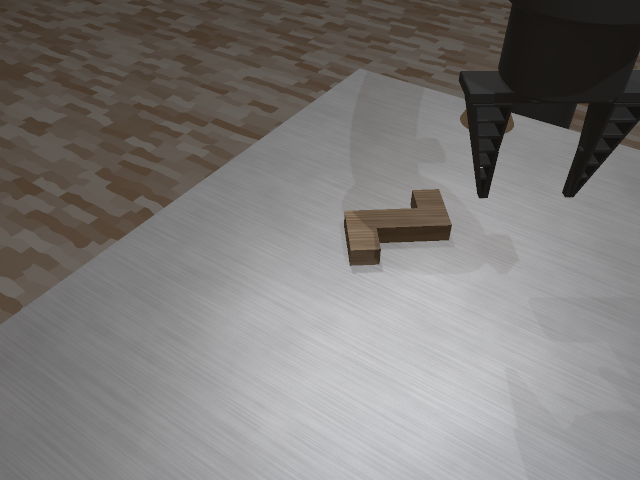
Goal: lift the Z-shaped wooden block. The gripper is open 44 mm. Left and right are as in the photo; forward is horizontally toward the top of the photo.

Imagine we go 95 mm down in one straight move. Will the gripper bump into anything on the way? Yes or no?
Yes
